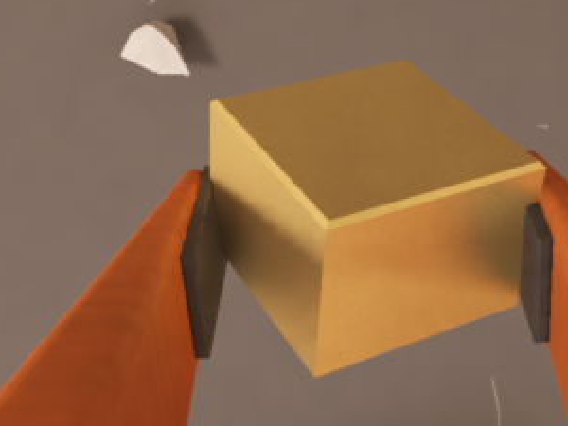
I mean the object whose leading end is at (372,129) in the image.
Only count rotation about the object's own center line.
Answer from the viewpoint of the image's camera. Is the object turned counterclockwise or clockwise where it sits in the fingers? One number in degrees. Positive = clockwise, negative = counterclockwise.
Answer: -29

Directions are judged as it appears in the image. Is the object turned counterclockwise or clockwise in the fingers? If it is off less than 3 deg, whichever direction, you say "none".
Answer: counterclockwise

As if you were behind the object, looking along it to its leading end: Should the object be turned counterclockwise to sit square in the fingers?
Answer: yes
